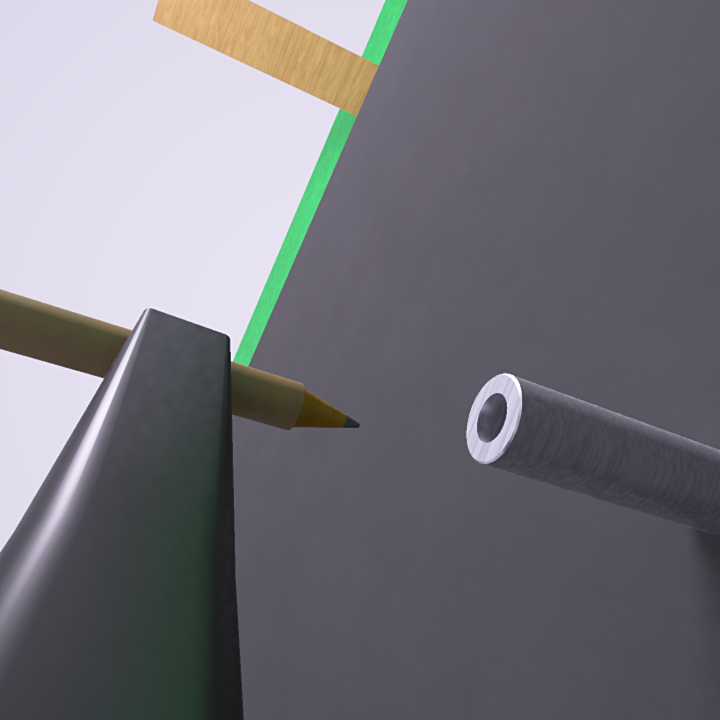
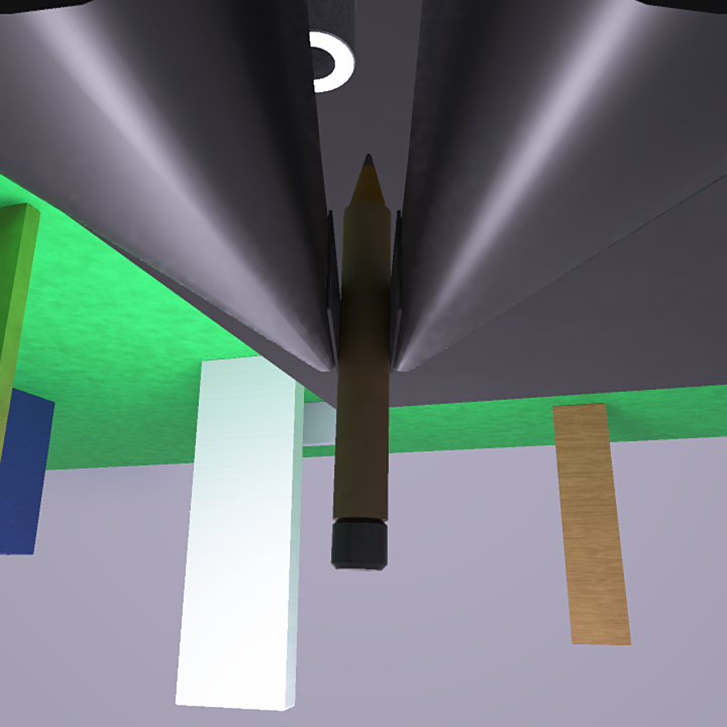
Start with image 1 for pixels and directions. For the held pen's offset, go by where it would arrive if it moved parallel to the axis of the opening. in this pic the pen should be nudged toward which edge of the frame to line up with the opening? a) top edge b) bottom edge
a
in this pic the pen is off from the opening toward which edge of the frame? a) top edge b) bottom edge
b
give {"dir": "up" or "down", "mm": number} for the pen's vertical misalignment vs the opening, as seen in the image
{"dir": "down", "mm": 10}
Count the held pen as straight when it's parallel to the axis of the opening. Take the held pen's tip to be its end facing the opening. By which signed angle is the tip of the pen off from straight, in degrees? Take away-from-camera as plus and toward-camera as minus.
+2°
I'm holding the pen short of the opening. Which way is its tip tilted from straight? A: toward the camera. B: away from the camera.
B
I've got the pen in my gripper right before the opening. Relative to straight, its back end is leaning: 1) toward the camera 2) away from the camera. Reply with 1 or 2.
1
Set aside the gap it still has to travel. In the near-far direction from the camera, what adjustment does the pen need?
Move it nearer the camera.
